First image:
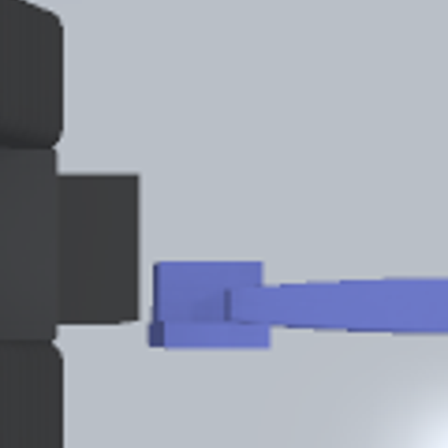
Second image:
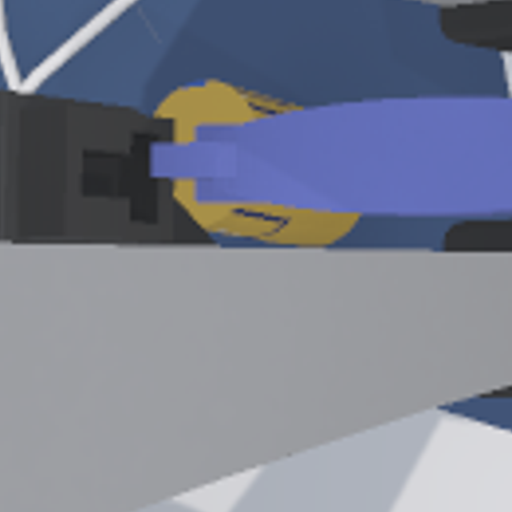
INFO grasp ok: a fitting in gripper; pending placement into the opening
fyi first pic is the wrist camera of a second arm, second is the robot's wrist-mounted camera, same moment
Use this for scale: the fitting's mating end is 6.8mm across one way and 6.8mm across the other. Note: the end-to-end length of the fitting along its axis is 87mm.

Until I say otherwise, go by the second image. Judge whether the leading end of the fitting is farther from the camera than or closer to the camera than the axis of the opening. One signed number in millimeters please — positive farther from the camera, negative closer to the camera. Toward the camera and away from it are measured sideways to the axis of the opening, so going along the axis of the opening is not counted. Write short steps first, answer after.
The second image: tip at [182, 162], opening at [122, 175]
The first image: tip at [155, 304], opening at [123, 253]
Let g be the gap along the axis, d the offset away from the second image's camera, and s the offset downward in the second image
s ≈ -0.8 mm
In the second image it looks 4.9 mm out along the axis: 0.62 g + 0.79 d = 4.9
In the first image it looks 2.6 mm out along the axis: 0.98 g - 0.01 d + 0.21 s = 2.6
Solving: g = 2.9 mm, d = 4.0 mm
=> 4.0
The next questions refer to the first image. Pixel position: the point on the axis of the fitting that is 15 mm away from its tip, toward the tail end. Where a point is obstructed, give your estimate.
[340, 305]
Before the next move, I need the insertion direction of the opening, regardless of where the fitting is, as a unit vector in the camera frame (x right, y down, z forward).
[-0.99, 0.00, -0.12]
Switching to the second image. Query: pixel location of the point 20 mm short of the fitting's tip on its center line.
[352, 159]
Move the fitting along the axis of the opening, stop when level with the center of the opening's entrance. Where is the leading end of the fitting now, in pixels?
[160, 164]
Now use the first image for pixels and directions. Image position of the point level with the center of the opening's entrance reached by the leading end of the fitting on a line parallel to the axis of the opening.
[120, 304]
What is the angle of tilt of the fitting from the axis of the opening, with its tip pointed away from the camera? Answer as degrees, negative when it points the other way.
2
